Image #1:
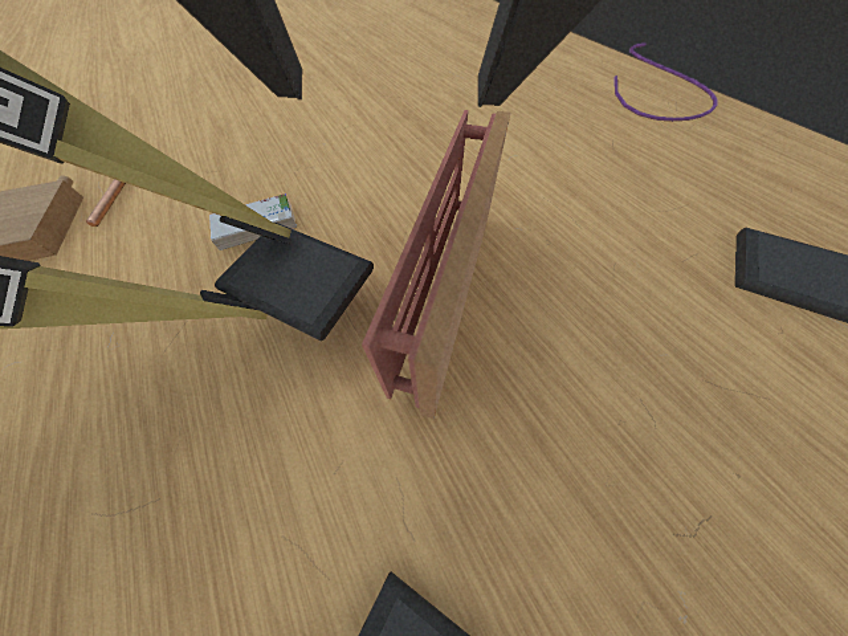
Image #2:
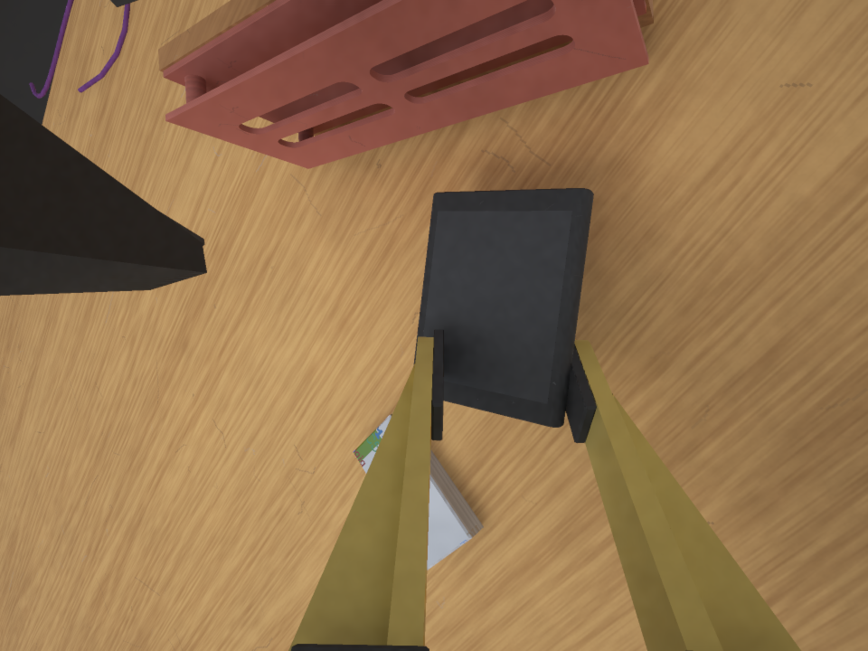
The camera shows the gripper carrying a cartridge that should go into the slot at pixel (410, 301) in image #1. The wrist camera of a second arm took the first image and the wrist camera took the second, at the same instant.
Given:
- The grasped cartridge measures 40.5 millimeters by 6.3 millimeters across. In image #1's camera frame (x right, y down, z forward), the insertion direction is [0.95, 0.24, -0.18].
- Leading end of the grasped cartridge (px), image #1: [349, 299]
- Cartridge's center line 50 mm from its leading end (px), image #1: [253, 256]
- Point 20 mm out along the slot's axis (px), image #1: [361, 289]
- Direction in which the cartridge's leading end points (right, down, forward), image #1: [0.90, 0.39, -0.21]
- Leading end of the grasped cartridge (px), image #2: [507, 193]
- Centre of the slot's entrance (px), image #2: [482, 73]
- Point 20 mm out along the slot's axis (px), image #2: [486, 160]
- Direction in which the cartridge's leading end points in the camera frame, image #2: [0.12, -0.99, -0.04]
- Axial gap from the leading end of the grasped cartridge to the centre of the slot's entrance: 26 mm
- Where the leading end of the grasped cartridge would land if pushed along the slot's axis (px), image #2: [502, 84]
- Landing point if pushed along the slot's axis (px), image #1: [409, 314]

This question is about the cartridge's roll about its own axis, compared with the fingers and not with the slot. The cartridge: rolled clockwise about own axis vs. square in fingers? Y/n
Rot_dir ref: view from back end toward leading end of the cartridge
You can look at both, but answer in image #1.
No

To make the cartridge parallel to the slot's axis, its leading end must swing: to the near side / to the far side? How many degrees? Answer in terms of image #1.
Far side, 2 degrees

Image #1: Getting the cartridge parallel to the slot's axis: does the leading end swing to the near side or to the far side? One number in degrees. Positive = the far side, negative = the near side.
2

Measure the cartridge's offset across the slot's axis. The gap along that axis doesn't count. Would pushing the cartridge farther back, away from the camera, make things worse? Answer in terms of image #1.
Yes

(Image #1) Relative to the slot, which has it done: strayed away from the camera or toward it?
away

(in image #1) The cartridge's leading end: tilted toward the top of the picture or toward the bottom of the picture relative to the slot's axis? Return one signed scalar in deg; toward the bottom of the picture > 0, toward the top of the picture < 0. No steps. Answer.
9

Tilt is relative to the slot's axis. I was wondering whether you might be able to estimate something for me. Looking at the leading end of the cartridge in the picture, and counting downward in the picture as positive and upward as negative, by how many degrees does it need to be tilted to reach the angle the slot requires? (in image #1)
-9°
